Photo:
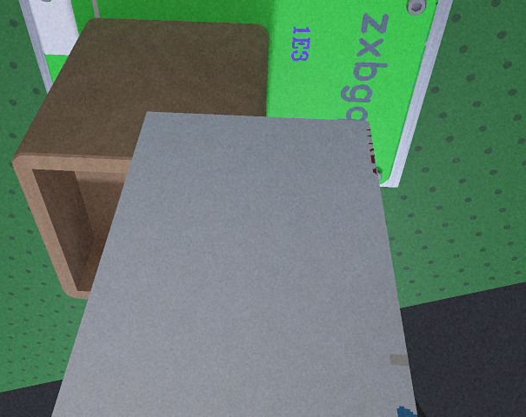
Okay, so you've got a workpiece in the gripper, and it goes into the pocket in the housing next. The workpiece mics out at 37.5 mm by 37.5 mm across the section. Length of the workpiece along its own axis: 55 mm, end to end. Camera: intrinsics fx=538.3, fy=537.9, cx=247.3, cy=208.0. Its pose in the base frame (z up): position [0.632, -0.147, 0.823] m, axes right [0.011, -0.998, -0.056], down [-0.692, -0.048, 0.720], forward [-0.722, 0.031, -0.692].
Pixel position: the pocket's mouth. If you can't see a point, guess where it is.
(148, 242)
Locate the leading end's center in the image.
(255, 193)
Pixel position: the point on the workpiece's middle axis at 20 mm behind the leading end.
(249, 275)
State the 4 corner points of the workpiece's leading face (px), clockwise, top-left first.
(151, 112), (364, 121), (336, 256), (171, 247)
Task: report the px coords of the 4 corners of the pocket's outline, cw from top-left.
(31, 169), (241, 178), (240, 299), (77, 290)
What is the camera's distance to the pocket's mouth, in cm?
12.1 cm
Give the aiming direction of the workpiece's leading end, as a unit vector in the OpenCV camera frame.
[0.06, -0.72, 0.69]
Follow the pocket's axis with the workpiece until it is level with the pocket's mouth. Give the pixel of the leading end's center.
(255, 189)
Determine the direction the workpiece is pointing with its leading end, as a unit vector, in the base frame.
[0.00, 0.00, -1.00]
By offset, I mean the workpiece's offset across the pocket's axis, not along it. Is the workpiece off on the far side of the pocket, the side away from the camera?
No
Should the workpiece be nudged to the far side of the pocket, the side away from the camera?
Yes
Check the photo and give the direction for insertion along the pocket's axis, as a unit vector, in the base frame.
[0.00, 0.00, -1.00]
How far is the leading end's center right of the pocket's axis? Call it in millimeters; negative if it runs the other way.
+20.0
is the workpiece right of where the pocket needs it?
yes
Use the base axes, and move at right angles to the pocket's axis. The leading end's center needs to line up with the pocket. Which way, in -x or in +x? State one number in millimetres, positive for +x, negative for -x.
-17.9
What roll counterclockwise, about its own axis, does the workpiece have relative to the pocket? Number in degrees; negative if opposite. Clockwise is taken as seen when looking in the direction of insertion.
0
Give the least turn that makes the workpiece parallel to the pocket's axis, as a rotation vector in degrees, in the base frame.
[0, 0, 0]
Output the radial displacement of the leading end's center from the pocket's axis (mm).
29.3
